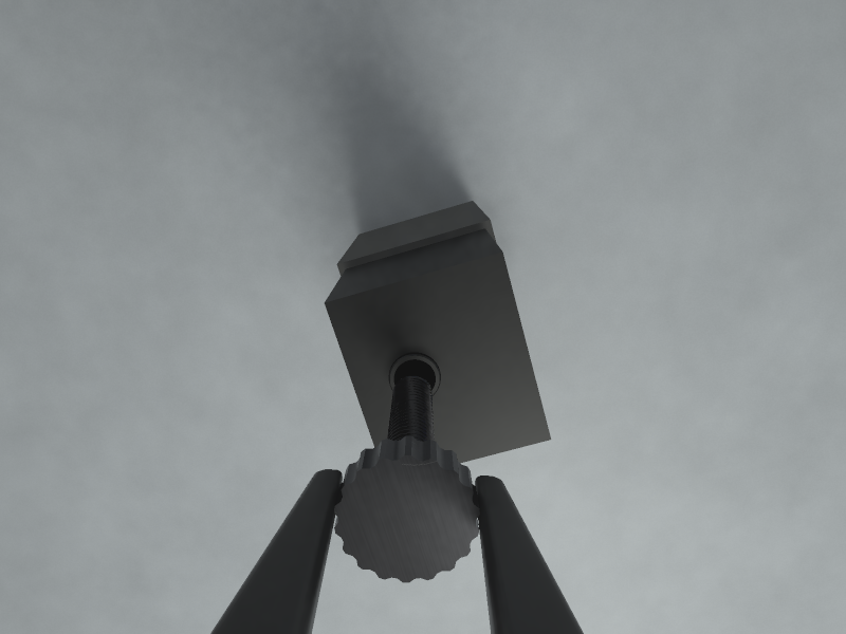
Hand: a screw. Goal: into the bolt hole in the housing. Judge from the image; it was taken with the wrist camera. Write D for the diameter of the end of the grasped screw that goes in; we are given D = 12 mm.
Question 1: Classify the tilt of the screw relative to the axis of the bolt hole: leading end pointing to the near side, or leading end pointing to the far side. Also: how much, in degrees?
0°
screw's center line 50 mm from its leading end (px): [408, 484]
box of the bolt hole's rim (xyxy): [393, 359, 435, 398]
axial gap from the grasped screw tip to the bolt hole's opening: 11 mm
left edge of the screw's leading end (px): [393, 392]
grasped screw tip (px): [412, 393]
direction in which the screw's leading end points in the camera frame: [0.00, -0.27, 0.96]
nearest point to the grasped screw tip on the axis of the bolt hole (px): [414, 392]
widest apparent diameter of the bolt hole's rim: 42 px
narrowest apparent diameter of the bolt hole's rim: 39 px
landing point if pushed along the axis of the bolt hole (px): [413, 379]
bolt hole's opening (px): [414, 379]
